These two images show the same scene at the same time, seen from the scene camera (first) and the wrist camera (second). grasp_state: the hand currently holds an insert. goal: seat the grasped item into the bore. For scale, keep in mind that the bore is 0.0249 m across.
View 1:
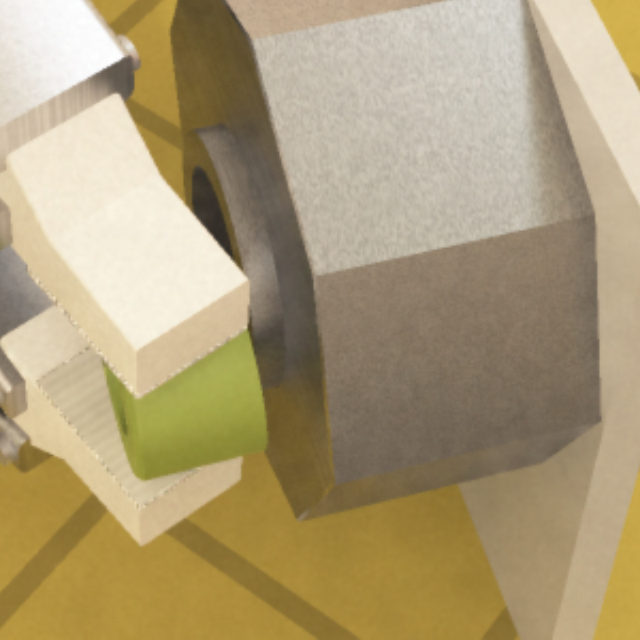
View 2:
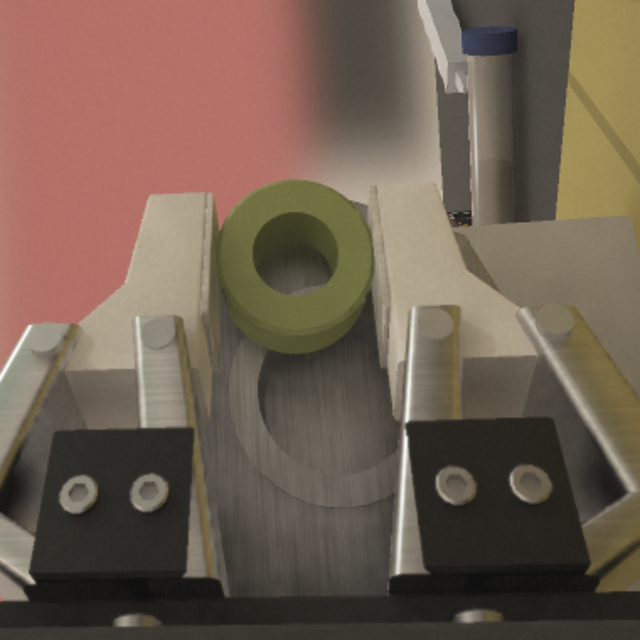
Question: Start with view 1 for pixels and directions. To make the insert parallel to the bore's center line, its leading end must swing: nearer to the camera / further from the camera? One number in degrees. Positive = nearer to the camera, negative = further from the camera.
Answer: -2
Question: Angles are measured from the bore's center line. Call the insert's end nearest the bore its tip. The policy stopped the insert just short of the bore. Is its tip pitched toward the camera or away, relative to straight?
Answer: Its tip is pitched toward the camera.
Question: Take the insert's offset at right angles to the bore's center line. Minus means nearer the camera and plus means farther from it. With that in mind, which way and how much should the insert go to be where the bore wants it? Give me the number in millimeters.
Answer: +14.4 mm
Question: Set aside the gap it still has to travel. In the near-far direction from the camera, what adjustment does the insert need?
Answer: Move it farther from the camera.
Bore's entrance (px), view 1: (217, 261)
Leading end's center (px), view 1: (239, 352)
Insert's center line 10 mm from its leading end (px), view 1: (159, 372)
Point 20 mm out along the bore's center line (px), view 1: (64, 294)
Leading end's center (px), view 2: (294, 279)
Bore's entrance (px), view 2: (336, 390)
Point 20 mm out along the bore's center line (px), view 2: (338, 369)
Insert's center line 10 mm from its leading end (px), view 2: (294, 263)
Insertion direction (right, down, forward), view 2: [0.08, 0.42, 0.90]
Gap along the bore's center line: 2.2 mm
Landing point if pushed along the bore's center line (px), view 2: (294, 283)
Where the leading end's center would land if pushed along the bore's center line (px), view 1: (256, 348)
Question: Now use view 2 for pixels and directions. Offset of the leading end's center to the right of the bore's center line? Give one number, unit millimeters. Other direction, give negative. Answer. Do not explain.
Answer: -6.2
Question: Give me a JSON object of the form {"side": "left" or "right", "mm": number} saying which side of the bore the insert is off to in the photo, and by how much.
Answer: {"side": "left", "mm": 6.2}
